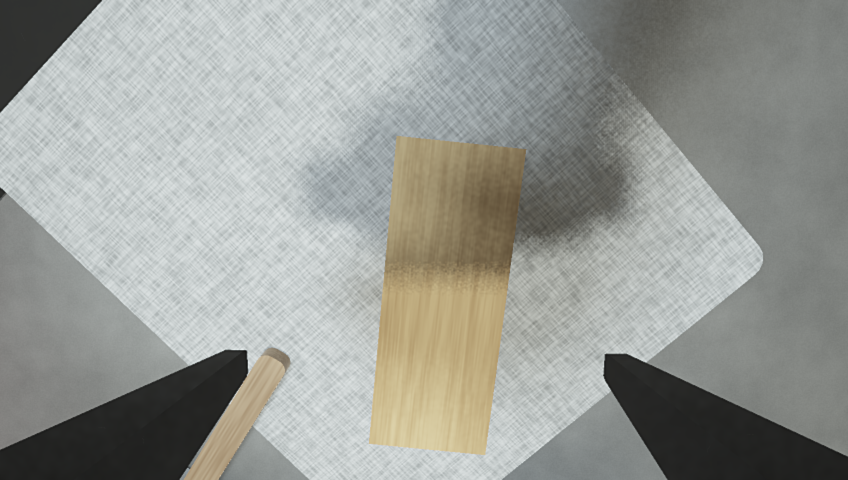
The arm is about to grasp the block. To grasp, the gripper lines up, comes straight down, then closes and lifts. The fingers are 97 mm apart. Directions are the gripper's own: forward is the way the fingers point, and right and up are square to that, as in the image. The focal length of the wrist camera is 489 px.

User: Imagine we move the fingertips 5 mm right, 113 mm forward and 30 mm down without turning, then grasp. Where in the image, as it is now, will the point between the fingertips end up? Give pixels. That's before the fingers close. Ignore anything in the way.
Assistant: (436, 327)

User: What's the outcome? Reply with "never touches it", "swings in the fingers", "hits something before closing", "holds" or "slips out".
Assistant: holds

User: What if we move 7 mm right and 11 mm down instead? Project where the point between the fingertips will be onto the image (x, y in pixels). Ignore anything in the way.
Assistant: (449, 401)

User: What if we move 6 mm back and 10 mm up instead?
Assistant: (425, 334)
